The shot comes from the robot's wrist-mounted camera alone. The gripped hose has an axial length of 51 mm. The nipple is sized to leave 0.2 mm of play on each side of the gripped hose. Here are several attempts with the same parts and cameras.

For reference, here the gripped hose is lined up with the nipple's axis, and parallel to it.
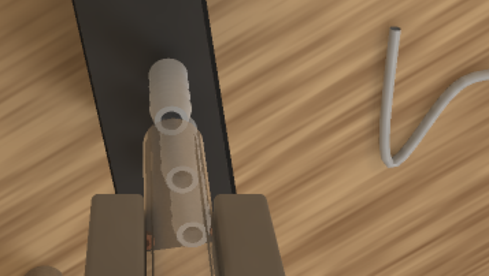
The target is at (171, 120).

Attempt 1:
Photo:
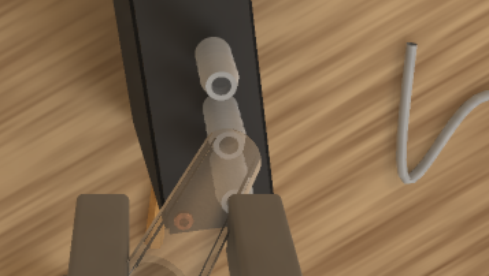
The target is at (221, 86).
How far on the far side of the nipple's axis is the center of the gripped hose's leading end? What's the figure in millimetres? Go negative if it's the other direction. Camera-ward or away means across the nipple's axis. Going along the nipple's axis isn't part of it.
5.2

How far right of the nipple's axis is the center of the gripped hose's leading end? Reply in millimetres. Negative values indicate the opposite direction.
-1.7

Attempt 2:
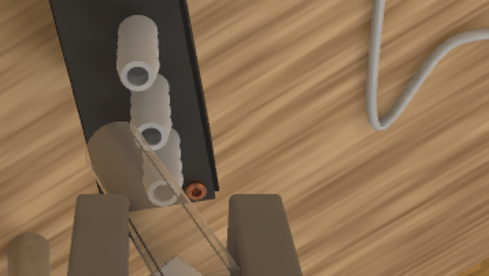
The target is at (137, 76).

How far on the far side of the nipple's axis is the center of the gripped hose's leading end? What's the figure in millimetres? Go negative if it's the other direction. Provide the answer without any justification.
12.8

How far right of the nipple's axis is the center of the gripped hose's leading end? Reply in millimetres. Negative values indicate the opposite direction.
-5.8

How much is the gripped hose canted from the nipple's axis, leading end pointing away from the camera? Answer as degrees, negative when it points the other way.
1.1

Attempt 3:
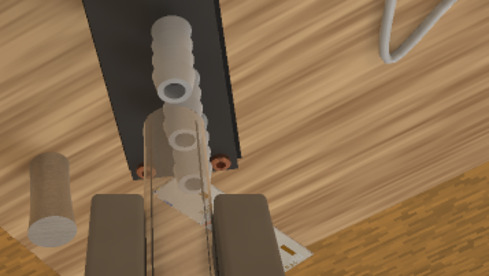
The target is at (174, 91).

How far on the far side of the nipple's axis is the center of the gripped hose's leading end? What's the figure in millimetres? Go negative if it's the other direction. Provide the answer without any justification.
1.7

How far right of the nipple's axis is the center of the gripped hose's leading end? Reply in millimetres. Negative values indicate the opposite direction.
-0.7

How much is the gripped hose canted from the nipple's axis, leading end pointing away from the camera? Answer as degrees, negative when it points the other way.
3.0

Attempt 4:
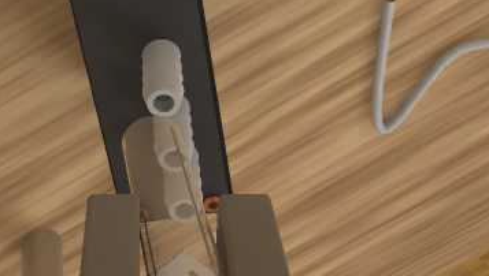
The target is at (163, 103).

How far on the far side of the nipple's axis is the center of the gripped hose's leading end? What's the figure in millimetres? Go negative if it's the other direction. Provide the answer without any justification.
0.5

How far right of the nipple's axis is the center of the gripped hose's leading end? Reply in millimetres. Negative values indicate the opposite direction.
-3.5

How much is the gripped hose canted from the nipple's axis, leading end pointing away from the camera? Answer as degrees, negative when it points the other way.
0.7

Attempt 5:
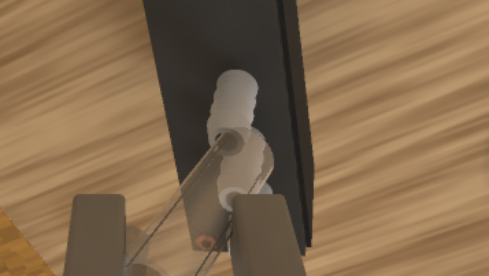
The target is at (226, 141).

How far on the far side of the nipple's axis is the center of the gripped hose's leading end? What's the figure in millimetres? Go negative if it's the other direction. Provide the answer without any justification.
0.6

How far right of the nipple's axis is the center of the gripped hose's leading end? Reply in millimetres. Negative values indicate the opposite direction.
5.1

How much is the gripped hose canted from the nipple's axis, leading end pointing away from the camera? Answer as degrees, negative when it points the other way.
5.6

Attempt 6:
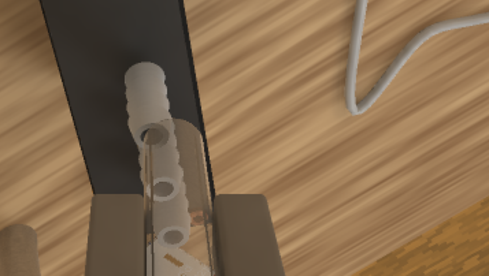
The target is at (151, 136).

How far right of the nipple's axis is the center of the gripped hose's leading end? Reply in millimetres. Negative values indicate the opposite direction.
5.1

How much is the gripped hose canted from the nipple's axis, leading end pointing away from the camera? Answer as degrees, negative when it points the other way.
8.7

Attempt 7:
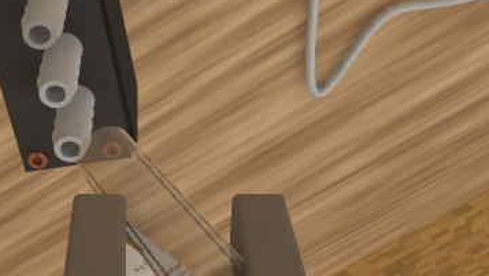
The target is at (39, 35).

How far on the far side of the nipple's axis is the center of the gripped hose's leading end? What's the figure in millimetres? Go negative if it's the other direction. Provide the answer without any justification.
17.8

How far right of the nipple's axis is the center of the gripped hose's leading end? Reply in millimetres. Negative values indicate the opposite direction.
20.6

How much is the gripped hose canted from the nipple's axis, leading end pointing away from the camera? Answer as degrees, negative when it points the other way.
9.8
